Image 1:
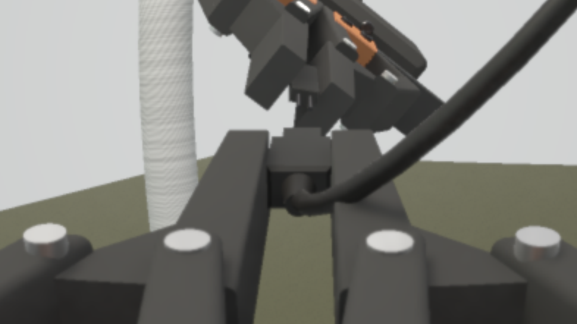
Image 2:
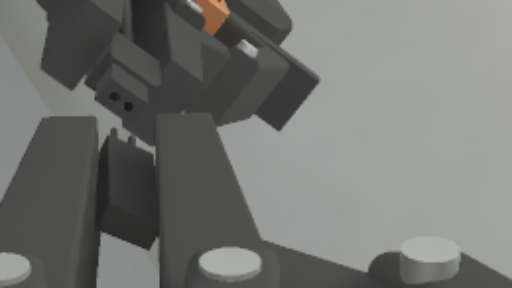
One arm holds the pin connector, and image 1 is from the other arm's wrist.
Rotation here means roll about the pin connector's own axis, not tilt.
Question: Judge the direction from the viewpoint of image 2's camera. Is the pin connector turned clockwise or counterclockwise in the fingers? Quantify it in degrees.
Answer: clockwise, 27 degrees

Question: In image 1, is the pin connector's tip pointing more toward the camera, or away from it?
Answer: toward
